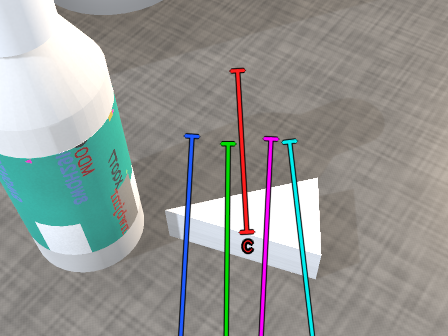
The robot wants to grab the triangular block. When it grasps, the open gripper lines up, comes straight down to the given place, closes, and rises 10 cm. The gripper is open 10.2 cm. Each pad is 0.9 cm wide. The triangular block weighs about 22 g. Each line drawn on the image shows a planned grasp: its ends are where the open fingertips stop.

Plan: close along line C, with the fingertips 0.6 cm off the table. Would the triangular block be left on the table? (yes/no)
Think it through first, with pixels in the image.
Open fingertips: [237, 70] and [246, 232]
Way in: a finger hits the triangular block at [256, 219].
Answer: yes
